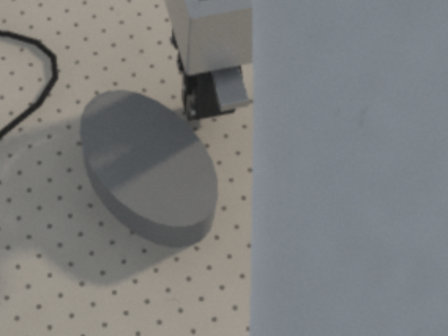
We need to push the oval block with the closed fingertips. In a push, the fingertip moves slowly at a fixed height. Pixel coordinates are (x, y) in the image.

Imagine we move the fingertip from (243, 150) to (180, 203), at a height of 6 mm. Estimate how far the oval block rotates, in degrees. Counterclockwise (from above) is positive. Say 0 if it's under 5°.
-30
